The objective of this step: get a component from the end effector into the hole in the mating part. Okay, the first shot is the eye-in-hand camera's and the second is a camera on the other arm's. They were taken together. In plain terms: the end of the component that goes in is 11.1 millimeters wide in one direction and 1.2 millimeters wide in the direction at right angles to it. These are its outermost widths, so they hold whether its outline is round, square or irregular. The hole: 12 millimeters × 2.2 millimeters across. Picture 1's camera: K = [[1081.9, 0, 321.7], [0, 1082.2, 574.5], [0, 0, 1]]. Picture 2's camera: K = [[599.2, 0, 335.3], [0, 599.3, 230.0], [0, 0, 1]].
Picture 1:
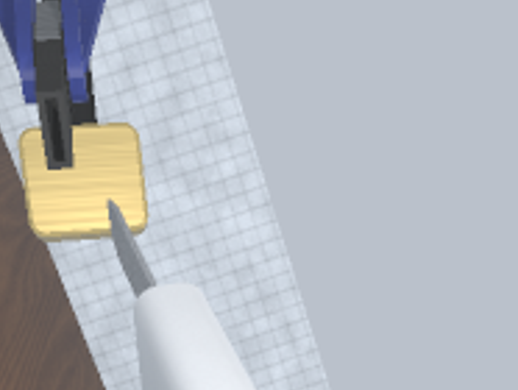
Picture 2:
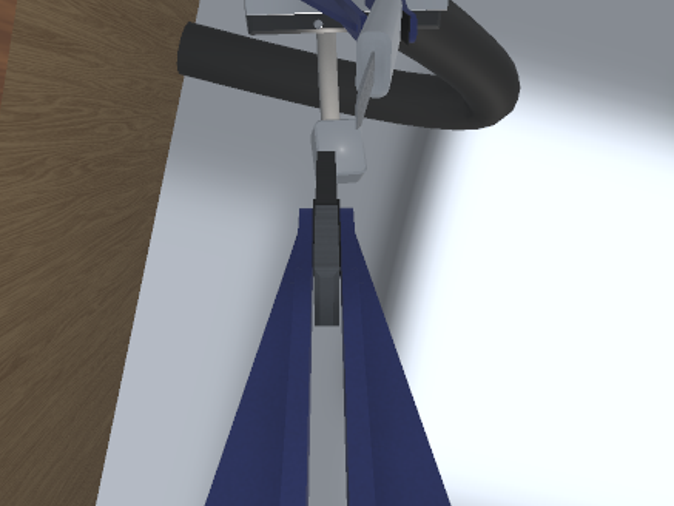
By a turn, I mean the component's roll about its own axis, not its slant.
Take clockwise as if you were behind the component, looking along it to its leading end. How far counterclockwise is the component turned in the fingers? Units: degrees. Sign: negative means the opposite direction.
0
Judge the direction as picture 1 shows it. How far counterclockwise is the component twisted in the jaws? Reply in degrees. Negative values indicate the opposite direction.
0
